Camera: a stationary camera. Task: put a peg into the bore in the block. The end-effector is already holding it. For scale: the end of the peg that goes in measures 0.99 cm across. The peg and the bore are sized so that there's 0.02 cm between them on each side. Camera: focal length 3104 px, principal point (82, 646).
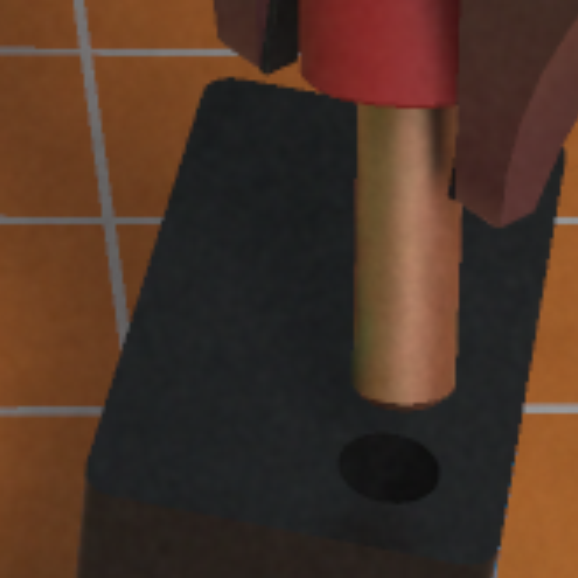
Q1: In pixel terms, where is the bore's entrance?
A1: (389, 467)
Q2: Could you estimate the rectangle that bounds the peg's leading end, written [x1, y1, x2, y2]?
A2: [365, 380, 441, 410]
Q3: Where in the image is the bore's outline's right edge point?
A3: (440, 477)
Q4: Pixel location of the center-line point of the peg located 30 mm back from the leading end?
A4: (411, 95)
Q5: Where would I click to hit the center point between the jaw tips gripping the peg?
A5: (370, 128)
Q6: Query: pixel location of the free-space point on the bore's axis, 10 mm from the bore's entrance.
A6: (403, 392)
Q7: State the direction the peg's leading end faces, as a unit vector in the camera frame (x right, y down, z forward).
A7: [0.02, 0.88, 0.47]
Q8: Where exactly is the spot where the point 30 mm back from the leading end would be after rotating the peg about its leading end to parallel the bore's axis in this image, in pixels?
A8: (450, 146)
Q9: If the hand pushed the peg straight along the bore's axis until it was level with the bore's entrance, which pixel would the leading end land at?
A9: (388, 473)
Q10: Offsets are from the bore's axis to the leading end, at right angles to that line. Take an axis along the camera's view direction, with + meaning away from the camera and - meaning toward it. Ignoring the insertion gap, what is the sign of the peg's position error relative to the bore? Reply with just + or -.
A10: -
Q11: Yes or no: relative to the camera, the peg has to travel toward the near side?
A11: No
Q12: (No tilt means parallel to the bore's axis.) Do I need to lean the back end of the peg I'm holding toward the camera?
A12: Yes.
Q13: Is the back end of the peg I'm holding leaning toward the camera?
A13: No.
